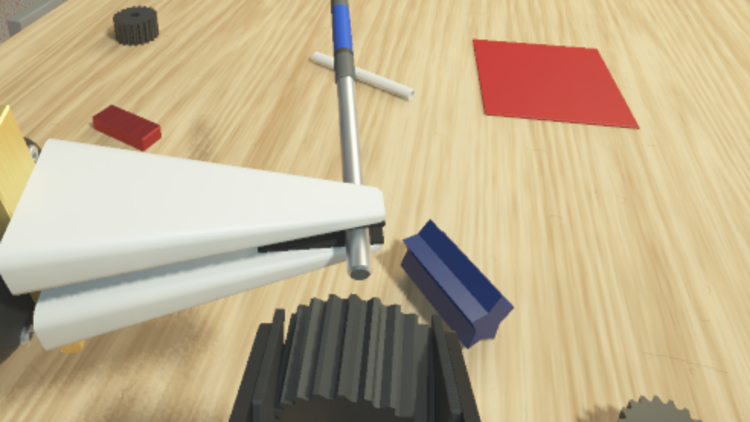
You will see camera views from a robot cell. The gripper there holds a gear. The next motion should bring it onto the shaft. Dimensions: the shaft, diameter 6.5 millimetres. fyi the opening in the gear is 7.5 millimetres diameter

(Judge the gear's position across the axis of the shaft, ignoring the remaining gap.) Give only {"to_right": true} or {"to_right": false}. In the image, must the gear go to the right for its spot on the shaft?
{"to_right": true}
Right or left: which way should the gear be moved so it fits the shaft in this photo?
right
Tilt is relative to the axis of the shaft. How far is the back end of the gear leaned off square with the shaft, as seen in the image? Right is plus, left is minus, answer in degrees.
-11°
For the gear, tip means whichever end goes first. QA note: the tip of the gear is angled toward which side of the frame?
Right
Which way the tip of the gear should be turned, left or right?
It should be turned to the left.
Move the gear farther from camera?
No
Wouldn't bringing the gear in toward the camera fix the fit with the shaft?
Yes
